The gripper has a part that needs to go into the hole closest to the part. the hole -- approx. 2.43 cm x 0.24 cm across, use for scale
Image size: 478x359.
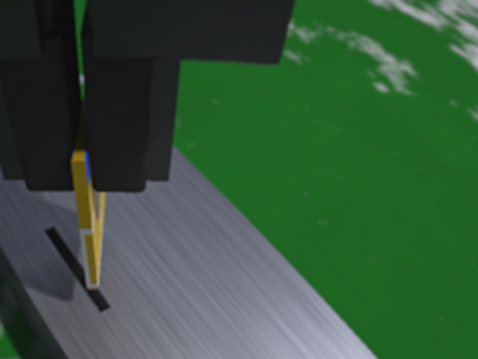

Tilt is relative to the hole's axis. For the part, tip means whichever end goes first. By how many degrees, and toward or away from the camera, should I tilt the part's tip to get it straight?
2 degrees, away from the camera.
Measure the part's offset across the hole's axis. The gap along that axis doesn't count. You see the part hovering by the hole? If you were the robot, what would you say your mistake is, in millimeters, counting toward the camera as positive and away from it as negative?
-1.4 mm
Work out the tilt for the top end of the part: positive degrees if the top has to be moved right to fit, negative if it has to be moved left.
+7°
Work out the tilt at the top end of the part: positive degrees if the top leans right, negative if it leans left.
-7°
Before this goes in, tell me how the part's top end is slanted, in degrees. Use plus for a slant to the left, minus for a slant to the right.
+7°
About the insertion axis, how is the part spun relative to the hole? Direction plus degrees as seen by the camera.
CW 35°
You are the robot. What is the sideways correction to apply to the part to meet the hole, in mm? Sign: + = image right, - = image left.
-4.1 mm
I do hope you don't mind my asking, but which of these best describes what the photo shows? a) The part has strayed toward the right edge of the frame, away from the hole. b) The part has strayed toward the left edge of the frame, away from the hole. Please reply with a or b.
a
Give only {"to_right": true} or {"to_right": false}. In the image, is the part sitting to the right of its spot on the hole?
{"to_right": true}
